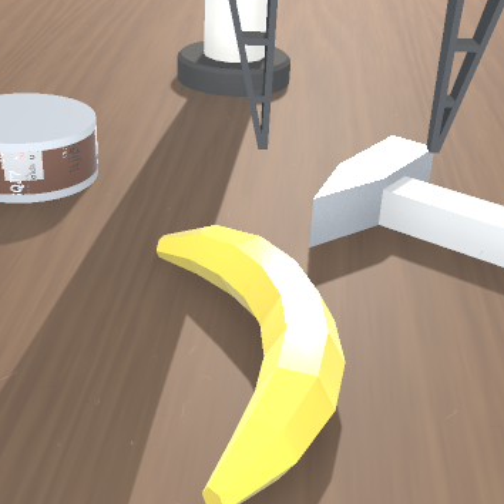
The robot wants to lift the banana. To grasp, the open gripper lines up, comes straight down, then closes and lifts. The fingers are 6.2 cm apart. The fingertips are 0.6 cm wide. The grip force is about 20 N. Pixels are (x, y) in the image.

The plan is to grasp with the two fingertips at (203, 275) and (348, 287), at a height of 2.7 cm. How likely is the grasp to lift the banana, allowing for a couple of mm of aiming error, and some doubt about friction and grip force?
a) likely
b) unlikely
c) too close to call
b
